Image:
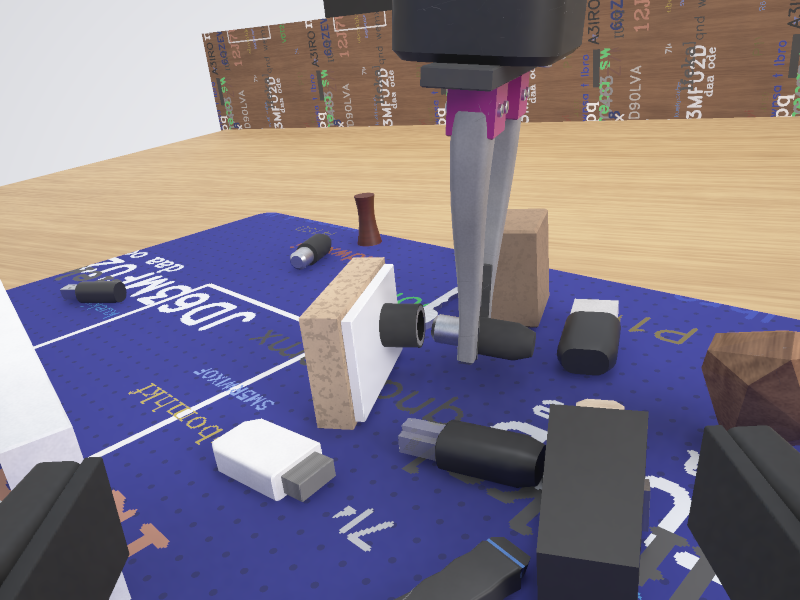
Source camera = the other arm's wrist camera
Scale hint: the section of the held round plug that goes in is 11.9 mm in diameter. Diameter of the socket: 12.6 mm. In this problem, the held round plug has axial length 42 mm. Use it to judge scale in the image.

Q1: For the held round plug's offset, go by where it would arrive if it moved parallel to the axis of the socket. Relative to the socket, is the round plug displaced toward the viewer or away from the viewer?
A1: Away from the viewer
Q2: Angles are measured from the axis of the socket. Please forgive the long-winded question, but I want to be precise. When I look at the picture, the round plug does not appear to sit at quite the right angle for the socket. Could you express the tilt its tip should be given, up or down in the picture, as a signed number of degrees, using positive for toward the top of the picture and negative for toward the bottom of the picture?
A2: -8.8°
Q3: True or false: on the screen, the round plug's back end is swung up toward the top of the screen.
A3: False
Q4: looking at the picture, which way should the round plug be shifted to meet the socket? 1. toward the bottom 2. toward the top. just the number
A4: 2
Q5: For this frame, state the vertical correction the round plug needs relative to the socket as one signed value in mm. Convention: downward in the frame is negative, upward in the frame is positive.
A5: +0.7 mm
